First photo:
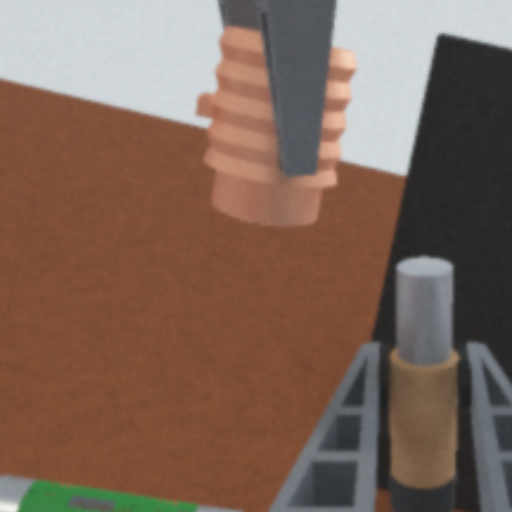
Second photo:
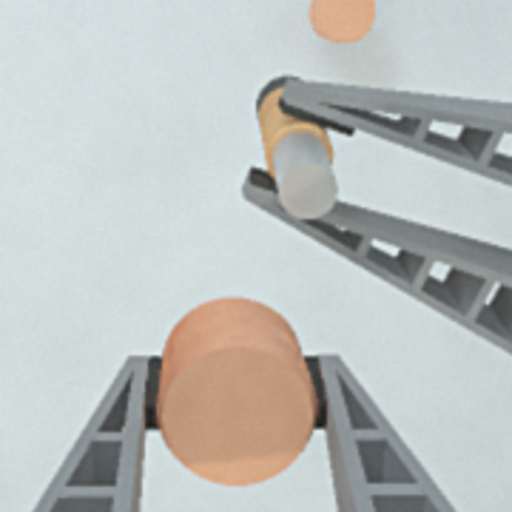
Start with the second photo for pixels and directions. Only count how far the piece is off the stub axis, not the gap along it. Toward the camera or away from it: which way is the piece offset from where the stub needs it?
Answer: Away
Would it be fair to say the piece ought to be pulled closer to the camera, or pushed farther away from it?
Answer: pulled
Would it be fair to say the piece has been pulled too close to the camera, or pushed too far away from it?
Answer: pushed
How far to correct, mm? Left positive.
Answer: -19 mm
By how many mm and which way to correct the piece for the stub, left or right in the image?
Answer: 19 mm right
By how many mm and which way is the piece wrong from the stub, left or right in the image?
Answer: 19 mm left
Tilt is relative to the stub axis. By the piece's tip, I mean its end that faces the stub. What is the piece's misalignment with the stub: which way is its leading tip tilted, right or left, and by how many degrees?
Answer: Left, 2 degrees
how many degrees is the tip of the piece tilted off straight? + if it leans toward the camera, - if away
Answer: -12°
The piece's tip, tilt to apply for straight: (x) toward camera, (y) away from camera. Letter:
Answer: x
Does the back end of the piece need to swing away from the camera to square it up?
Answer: Yes
